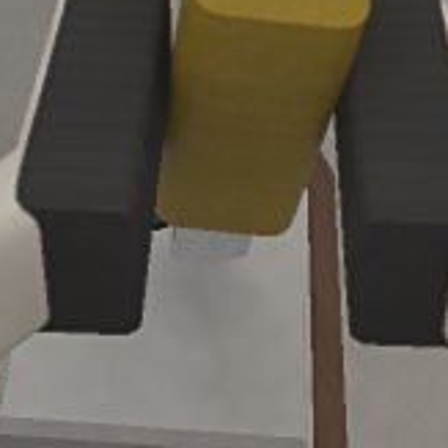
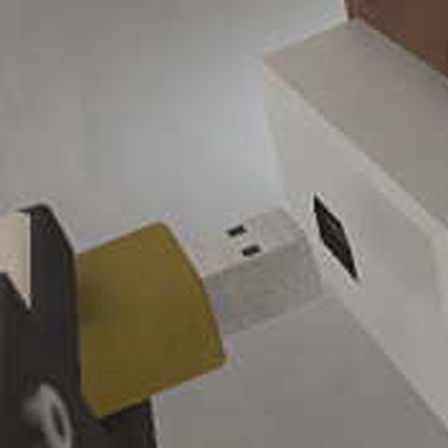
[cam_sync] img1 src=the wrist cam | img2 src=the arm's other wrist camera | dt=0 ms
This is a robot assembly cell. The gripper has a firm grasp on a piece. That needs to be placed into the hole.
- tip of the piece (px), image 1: (210, 224)
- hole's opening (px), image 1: (151, 190)
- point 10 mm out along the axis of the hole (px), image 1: (157, 141)
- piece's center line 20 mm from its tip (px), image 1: (237, 117)
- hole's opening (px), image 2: (333, 235)
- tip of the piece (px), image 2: (300, 247)
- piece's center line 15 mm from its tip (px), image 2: (167, 301)
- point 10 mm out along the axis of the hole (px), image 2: (252, 269)
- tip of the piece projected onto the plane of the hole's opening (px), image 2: (352, 225)
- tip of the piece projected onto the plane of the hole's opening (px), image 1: (204, 252)

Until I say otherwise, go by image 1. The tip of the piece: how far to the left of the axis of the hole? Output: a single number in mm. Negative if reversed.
-6.5

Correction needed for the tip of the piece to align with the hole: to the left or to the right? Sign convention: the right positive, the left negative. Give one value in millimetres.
-6.5

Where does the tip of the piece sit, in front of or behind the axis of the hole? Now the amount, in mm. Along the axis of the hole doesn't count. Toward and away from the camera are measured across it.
in front, 5.5 mm

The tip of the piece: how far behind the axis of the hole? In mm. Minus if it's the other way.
-5.5

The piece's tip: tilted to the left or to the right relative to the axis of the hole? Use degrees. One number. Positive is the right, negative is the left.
-0.9

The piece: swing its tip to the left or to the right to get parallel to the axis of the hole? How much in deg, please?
right, 0.9°

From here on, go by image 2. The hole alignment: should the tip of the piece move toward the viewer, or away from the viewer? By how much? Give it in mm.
away, 8.5 mm

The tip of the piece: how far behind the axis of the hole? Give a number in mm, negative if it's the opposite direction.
-8.5

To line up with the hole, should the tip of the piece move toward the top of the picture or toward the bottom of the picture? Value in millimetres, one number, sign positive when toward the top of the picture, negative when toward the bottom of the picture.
-0.3
